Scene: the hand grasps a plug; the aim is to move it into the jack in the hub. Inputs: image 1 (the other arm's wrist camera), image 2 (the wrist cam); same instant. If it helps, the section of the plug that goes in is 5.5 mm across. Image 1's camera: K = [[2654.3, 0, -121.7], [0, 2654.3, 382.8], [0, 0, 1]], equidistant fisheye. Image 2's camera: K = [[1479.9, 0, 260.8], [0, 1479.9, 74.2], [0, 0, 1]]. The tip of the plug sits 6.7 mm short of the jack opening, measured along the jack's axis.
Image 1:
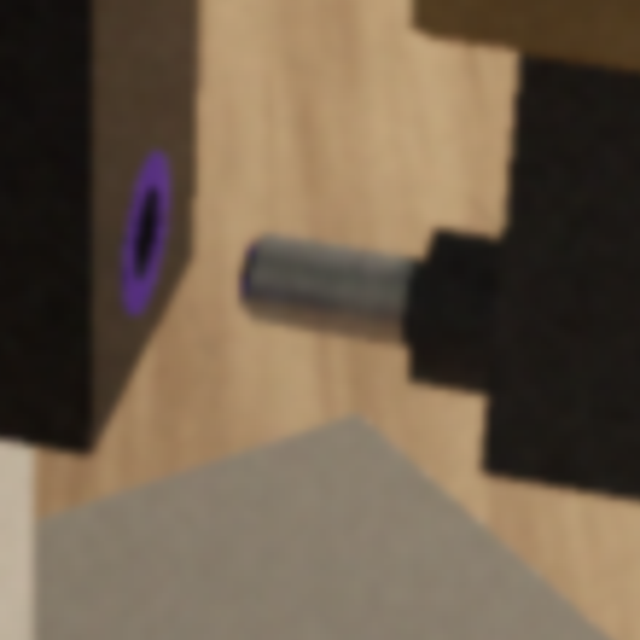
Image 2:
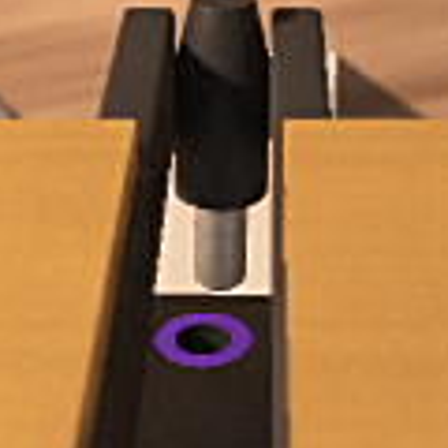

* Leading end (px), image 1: [245, 274]
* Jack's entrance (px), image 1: [145, 233]
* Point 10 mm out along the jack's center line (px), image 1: [305, 258]
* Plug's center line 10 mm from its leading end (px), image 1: [407, 302]
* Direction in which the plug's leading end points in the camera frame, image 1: [-0.93, -0.17, 0.32]
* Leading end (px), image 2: [220, 281]
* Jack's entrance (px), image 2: [203, 339]
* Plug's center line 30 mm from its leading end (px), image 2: [223, 13]
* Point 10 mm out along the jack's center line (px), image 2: [202, 257]
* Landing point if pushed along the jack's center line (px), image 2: [220, 336]
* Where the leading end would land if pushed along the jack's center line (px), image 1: [138, 257]
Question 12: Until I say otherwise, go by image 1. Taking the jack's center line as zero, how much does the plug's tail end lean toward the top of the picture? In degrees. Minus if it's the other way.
-0.6
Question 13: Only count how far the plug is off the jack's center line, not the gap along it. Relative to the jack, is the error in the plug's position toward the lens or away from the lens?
Toward the lens
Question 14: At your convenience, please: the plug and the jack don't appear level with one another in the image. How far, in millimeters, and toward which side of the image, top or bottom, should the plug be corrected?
Toward the top, 1.5 mm
